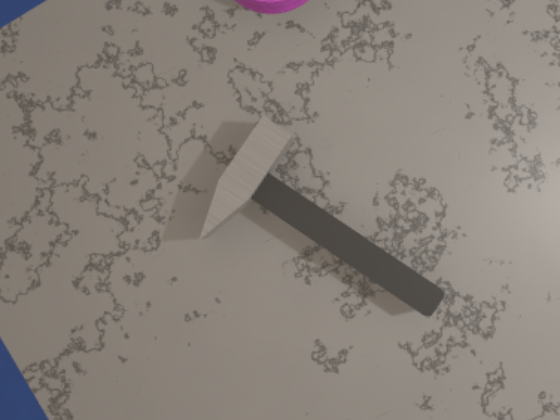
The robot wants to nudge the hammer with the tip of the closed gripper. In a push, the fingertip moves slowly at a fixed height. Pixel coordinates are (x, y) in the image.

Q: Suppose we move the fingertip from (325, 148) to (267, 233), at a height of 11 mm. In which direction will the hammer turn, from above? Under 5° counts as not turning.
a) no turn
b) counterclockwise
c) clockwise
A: c
